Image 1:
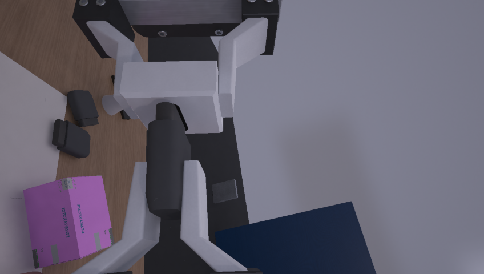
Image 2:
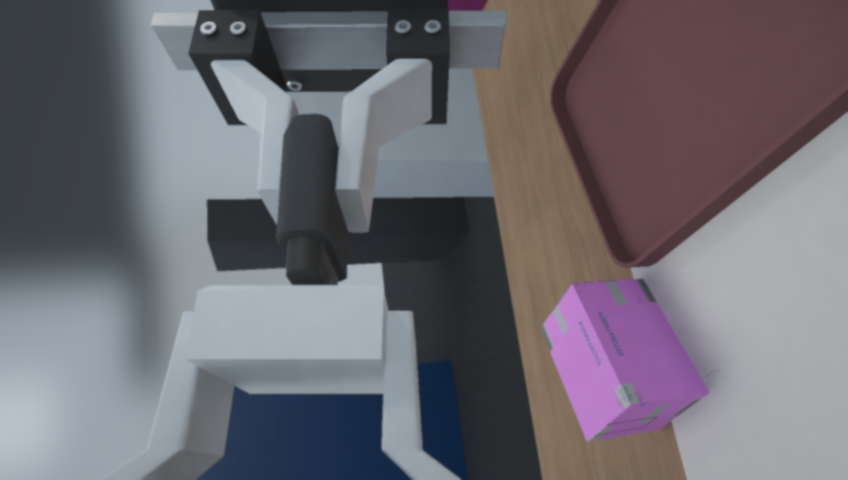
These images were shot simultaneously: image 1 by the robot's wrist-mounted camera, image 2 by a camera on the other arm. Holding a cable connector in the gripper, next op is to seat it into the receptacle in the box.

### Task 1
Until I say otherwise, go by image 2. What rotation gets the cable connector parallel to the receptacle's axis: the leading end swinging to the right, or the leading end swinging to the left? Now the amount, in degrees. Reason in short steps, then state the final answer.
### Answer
Leading end at x=313, y=293
30 mm back along its center line: x=317, y=184
If it were straight, that would be at x=324, y=184
The difference has a component of 6.3 px to the left
At about 3.9 px/mm, that's 6.3 / 3.9 = 1.6 mm
Its rear end leans asin(1.6 / 30) = 3° that way, so its leading end points to the right
So: left, 3°
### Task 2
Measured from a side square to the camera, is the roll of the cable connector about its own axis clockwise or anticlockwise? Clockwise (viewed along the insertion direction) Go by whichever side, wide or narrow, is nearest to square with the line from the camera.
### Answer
clockwise
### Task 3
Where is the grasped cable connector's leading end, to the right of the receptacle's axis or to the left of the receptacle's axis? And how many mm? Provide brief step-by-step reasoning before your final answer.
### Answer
Leading end at x=313, y=293, receptacle at x=318, y=313
Gap along the axis ≈ 3.0 mm
Pushed straight in, it lands at x=312, y=305
Its miss has a component of 6.5 px to the left
Scale that way ≈ 4.22 px/mm
Offset = 6.5 / 4.22 = 1.5 mm
So: left, 1.5 mm
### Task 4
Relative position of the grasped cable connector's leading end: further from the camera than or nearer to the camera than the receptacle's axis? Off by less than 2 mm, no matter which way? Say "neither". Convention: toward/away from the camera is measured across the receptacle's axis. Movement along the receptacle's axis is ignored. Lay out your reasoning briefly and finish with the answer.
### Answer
Image 2: leading end at x=313, y=293, receptacle at x=318, y=313
Image 1: leading end at x=171, y=118, receptacle at x=175, y=118
Let g be the gap along the axis, d the offset away from image 2's camera, and s the offset to the right in image 2
s ≈ -1.5 mm
In image 2 it looks 4.7 mm out along the axis: 0.96 g - 0.29 d = 4.7
In image 1 it looks -0.1 mm out along the axis: 0.91 g + 0.38 d + 0.18 s = -0.1
Solving: g = 2.9 mm, d = -6.5 mm
So: nearer
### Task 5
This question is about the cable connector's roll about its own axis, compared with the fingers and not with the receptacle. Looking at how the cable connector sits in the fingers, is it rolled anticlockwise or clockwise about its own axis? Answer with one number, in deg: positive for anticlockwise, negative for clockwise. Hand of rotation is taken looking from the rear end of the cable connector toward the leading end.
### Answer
0
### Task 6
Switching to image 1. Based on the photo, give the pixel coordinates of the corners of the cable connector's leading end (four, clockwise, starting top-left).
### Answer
x=153, y=102, x=173, y=101, x=186, y=131, x=170, y=132
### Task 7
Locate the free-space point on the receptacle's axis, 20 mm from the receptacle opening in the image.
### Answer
x=172, y=159
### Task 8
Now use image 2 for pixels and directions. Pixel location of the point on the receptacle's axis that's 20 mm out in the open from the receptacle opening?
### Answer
x=324, y=240
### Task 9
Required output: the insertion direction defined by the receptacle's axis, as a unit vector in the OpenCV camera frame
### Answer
[0.00, 0.91, -0.42]
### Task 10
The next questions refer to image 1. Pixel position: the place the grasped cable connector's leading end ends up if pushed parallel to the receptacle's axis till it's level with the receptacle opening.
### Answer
x=172, y=112
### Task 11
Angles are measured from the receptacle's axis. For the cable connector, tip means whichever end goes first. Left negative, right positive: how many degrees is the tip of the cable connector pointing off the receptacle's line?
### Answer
-3°
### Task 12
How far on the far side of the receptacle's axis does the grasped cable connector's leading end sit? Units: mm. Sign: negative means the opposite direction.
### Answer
-6.6
